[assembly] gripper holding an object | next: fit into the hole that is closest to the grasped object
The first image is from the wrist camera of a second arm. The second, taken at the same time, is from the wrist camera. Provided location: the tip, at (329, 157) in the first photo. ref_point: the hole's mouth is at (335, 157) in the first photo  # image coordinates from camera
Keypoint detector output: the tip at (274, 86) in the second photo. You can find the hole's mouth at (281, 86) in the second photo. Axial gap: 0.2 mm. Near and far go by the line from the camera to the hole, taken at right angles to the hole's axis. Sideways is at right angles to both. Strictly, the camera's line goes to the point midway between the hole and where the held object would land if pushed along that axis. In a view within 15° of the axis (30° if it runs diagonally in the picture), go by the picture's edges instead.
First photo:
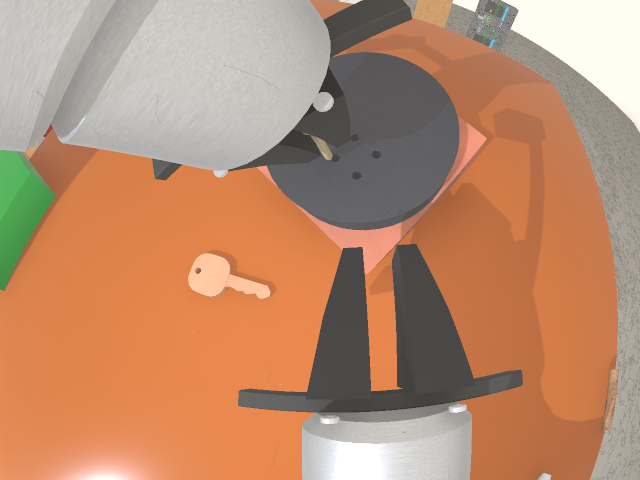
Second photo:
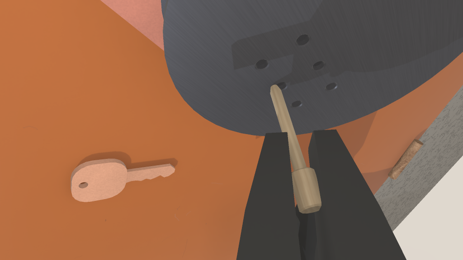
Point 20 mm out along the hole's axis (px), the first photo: (326, 141)
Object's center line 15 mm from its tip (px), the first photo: (322, 146)
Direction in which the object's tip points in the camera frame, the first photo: [0.26, 0.08, 0.96]
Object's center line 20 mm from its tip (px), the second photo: (287, 130)
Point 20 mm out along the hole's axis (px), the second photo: (296, 129)
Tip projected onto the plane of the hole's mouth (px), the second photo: (273, 86)
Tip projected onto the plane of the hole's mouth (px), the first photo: (329, 158)
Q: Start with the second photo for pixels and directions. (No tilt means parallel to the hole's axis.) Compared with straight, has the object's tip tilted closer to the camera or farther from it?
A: Closer to the camera.
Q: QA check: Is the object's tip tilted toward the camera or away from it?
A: The tip is tilted 2° toward the camera.
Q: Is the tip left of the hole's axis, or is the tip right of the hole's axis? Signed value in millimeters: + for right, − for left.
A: -2.6
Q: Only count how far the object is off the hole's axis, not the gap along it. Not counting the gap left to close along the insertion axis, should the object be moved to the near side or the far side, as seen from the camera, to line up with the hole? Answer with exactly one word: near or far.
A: far
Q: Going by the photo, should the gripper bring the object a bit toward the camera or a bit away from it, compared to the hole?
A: A bit away from the camera, 1.7 mm.
